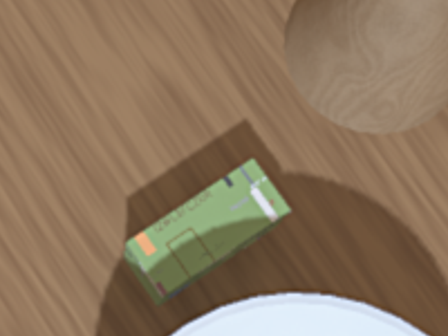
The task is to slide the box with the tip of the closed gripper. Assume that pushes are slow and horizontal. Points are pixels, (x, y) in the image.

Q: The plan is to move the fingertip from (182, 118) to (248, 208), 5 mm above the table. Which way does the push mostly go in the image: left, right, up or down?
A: down

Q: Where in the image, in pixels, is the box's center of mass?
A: (203, 234)

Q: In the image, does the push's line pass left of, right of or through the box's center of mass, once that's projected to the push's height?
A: Right of it

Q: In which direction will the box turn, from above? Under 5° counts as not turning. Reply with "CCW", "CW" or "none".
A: CW
